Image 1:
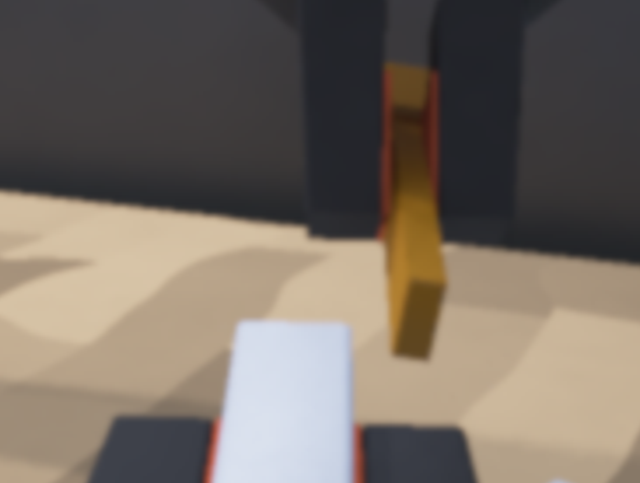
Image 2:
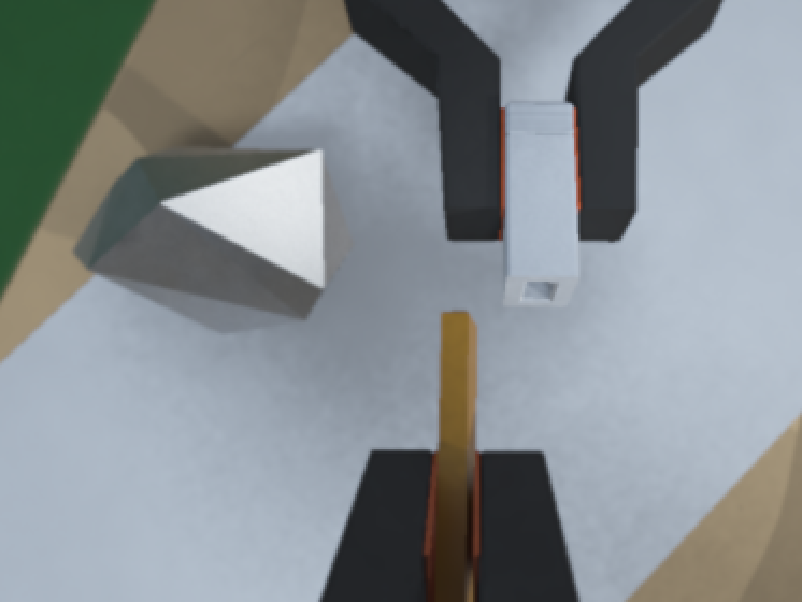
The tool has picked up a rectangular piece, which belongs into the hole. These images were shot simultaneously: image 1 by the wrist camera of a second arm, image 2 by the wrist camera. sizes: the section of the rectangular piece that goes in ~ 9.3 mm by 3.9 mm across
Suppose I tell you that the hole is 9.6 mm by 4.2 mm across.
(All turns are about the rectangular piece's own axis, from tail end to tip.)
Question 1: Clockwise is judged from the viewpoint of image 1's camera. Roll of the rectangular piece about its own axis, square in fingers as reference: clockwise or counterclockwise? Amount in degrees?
7° clockwise

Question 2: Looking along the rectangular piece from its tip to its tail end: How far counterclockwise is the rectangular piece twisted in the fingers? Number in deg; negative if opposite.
-7

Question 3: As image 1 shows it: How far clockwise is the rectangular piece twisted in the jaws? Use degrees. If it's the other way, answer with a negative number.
7
